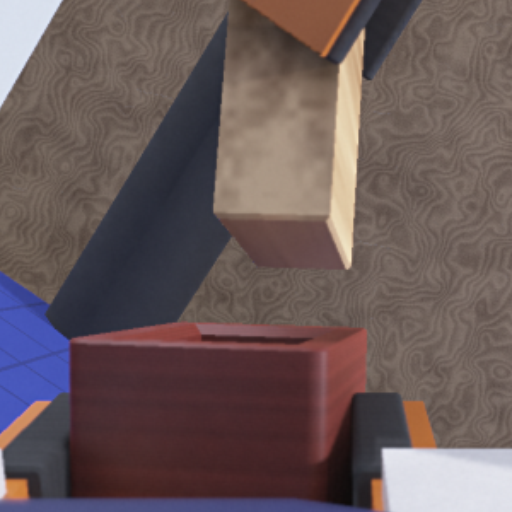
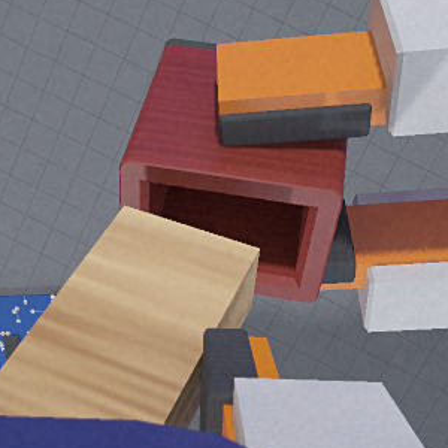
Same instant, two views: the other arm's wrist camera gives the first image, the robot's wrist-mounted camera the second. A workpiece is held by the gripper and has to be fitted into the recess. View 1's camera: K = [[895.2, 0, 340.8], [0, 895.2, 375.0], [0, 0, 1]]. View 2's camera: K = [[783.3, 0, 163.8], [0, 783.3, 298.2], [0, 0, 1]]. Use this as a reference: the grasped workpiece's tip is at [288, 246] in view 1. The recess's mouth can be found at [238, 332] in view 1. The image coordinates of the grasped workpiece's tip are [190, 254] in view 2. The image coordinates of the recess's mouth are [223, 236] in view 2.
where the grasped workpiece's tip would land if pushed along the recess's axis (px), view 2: [201, 211]
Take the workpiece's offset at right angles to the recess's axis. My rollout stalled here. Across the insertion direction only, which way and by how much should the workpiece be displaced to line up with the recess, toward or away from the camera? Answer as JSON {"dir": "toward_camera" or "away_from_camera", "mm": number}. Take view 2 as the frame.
{"dir": "away_from_camera", "mm": 5.7}
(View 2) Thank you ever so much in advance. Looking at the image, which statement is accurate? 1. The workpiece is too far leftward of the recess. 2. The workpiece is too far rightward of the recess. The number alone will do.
1
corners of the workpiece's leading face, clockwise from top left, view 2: [128, 206], [257, 248], [250, 300], [130, 260]
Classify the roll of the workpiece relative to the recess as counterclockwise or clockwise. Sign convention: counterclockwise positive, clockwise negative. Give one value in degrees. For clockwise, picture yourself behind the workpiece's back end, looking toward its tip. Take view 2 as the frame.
1
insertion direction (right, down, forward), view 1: [-0.02, 0.99, 0.11]
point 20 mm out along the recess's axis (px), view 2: [208, 304]
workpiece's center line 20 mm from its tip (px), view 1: [296, 120]
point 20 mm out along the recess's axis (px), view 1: [240, 196]
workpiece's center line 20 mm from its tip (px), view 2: [147, 322]
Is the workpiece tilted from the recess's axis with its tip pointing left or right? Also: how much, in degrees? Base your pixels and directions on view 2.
13 deg right
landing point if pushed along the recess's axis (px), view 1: [286, 331]
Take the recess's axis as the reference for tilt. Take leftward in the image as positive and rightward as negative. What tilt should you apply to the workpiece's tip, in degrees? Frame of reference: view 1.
-3°
